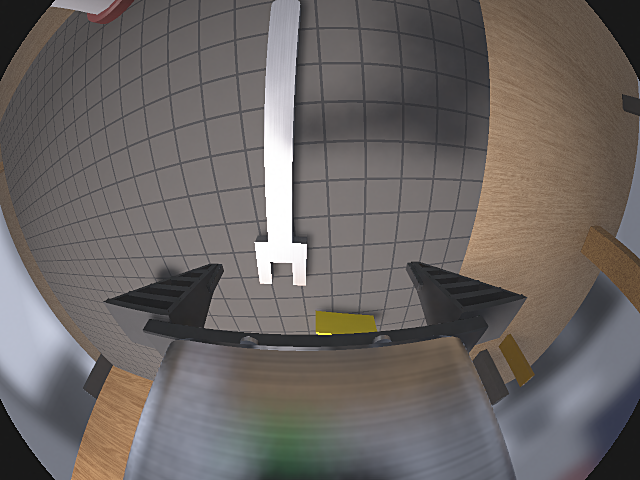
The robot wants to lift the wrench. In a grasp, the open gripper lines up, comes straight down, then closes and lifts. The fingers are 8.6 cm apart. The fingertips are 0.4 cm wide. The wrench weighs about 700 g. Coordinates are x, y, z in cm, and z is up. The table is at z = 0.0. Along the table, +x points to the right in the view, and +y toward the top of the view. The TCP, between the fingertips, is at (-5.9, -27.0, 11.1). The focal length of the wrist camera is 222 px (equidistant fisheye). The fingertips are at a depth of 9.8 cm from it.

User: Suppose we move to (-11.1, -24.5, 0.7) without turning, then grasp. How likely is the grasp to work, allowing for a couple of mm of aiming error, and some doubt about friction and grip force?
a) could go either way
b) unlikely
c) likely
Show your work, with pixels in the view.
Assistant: Open fingertips: (206, 172) and (302, 165)
Their height above the table: 0.7 cm
Way in: clear.
The fingers overlap it by 0.6 cm from their tips.
Width at the pads: 2.2 cm
Once gripped, the pads press on it head-on.
Weight: about 700 g
Center of mass: (279, 166), 0.0 cm horizontally from the middle of where it's gripped
The pads can hold that.
Answer: c
